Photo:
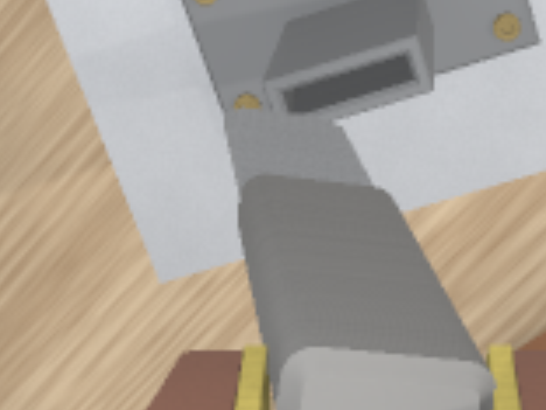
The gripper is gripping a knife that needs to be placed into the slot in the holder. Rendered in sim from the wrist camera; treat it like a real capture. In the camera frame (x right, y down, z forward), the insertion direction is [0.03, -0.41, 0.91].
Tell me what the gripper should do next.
Tilt the knife's rear end 9° left and 5° away from the camera, pivoting on its leading end. Turn it 27° counterclockwise, as seen from its rear end. Shift the knife 9.8 mm right and 6.9 mm toward the camera. Then slide it straight in.
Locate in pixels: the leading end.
(279, 114)
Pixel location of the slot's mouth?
(347, 87)
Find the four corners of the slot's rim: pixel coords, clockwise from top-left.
(281, 93), (406, 54), (414, 81), (290, 119)
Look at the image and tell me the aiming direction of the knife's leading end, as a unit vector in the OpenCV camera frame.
[-0.14, -0.36, 0.92]
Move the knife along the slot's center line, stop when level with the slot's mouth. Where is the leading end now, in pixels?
(280, 109)
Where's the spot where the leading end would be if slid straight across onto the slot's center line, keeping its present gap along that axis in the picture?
(346, 92)
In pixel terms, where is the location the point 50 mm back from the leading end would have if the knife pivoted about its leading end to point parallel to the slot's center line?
(246, 212)
